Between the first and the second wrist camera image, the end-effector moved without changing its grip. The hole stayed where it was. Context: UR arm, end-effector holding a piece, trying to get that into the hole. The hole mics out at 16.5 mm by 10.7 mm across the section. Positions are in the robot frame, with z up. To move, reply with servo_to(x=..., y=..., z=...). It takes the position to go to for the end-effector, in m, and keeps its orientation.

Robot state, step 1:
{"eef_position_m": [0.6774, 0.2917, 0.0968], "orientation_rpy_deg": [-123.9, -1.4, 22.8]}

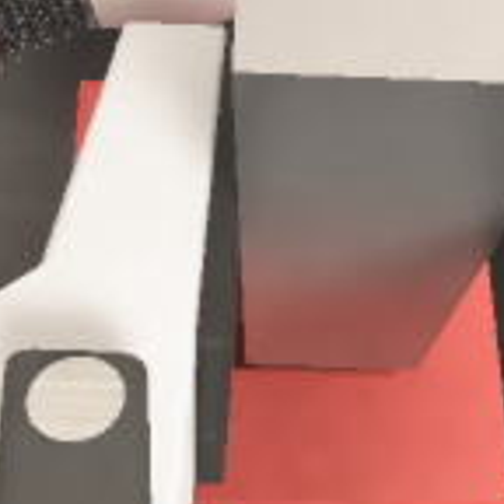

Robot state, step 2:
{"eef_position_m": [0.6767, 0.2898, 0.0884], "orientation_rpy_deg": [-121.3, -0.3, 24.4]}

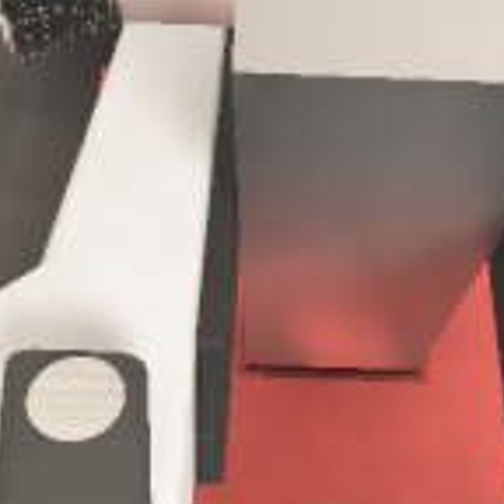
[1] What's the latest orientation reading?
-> [-121.3, -0.3, 24.4]
